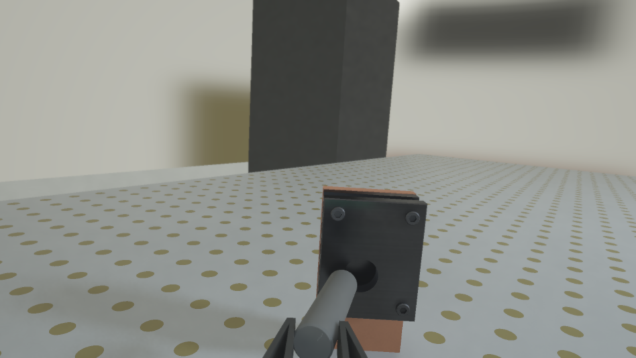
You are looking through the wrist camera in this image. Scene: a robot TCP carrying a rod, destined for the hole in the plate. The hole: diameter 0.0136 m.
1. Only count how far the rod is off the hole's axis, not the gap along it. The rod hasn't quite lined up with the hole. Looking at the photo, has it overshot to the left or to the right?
It has overshot to the left.
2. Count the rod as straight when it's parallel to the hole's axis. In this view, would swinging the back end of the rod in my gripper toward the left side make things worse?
Yes
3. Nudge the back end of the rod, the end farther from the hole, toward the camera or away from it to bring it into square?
Away from it
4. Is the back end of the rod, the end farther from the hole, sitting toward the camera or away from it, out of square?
Toward the camera
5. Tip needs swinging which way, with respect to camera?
Toward the camera.
